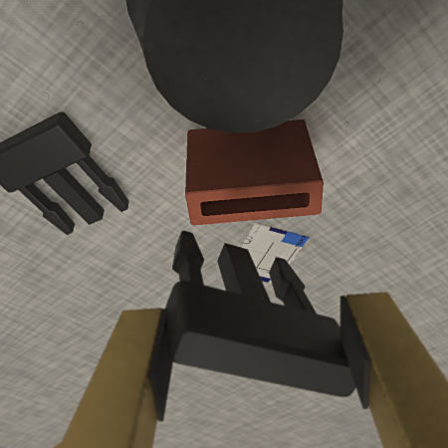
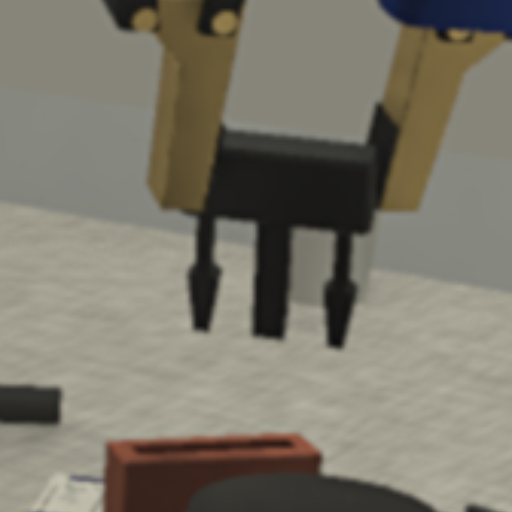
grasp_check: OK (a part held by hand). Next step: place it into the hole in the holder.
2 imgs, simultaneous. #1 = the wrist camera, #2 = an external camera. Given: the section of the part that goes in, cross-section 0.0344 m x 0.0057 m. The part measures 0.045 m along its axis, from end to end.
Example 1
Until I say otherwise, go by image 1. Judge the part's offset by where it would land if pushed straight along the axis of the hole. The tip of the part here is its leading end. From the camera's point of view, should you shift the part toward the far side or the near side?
The far side
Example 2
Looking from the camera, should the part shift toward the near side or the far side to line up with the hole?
Far side
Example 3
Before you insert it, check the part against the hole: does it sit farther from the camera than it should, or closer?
Closer
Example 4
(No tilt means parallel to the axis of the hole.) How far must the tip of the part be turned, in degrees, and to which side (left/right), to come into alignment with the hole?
9 degrees, right
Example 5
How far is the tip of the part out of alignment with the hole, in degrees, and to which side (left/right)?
9 degrees, left
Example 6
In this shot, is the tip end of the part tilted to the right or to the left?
It's tilted to the left.
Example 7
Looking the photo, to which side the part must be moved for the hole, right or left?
Right
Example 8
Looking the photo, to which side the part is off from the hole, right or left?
Left
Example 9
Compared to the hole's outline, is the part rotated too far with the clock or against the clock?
with
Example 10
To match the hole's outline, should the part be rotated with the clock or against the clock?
against
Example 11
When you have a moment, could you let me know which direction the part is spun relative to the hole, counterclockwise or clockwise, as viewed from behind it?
Clockwise
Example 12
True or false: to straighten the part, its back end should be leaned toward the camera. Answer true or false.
false
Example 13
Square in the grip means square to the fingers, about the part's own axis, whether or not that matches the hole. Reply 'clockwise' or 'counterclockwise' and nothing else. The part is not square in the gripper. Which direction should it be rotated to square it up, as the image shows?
counterclockwise
